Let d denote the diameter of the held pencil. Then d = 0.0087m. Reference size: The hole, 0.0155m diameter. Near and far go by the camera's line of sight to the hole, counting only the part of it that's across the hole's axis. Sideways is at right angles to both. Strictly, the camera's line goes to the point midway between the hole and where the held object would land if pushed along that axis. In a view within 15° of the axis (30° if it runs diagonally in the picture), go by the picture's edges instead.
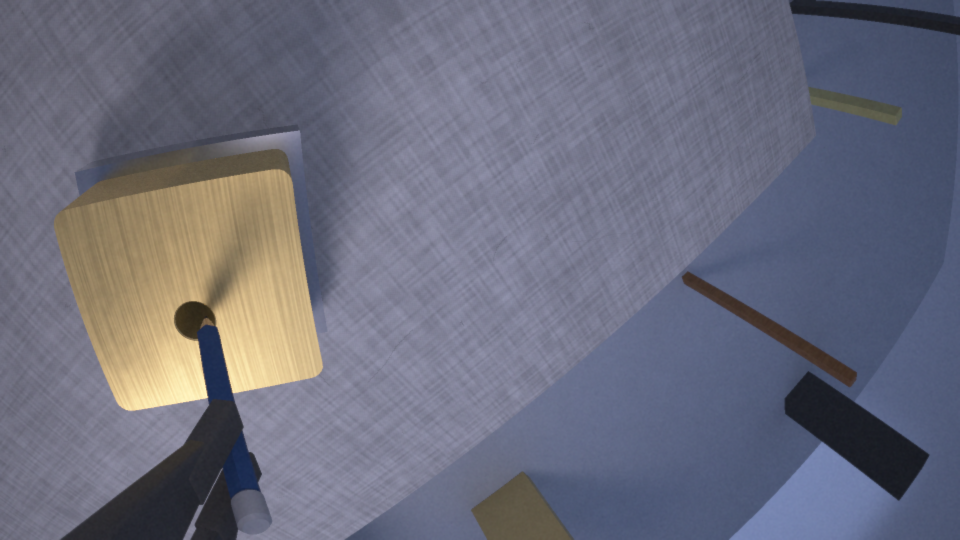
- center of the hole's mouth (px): (195, 321)
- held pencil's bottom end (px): (205, 317)
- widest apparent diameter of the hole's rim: 41 px
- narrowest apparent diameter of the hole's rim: 37 px
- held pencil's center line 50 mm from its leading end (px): (224, 413)
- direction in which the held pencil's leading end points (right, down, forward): [-0.53, -0.47, 0.71]
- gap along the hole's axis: 0.2 mm
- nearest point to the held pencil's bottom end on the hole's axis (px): (194, 321)
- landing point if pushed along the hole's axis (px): (205, 316)

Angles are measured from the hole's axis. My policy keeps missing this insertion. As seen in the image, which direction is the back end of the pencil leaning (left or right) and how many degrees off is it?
Right, 11 degrees

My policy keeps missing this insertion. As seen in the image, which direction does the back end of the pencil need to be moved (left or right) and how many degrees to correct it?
Left, 11 degrees

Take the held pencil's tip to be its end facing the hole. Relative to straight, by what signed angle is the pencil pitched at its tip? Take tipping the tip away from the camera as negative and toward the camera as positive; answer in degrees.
+3°

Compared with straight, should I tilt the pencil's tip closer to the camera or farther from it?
Farther from the camera.

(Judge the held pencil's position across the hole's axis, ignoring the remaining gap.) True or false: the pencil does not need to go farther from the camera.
False

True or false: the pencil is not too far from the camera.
True
